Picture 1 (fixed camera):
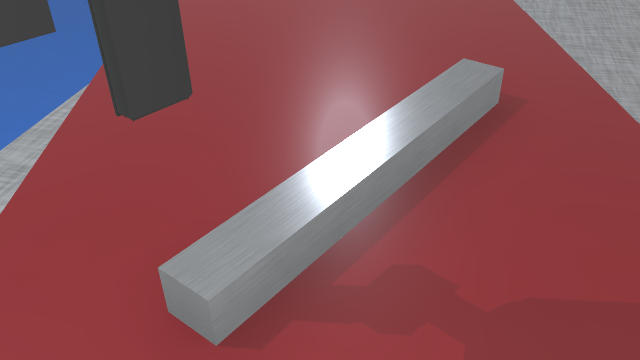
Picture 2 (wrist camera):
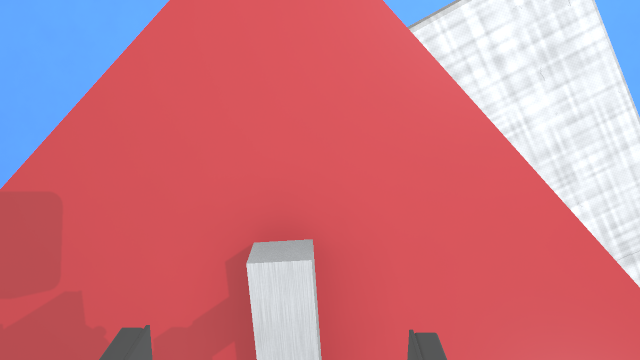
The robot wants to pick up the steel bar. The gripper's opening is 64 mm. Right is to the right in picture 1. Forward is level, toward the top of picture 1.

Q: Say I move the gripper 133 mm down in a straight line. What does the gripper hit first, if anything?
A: The table
